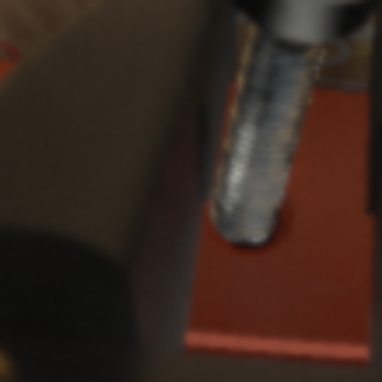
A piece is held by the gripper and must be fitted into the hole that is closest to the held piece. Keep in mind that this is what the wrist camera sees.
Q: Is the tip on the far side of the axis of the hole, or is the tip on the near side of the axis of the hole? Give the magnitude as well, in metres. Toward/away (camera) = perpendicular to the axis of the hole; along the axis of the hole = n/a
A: 0.006 m to the near side
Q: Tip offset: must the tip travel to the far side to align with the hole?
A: Yes
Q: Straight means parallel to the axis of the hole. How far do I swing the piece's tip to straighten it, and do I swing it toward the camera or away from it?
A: 17°, away from the camera
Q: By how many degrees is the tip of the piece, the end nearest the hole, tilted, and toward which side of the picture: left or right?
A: 11° to the left
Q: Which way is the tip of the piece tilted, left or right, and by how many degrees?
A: Left, 11 degrees
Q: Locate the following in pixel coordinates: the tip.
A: (241, 217)
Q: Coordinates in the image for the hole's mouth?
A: (248, 213)
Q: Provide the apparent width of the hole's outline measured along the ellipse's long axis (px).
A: 72
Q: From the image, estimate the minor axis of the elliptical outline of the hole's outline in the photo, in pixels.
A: 66
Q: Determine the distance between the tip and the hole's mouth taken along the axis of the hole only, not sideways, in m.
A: 0.014
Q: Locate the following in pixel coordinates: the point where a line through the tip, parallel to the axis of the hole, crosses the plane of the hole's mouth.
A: (245, 255)
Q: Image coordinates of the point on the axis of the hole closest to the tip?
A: (246, 173)
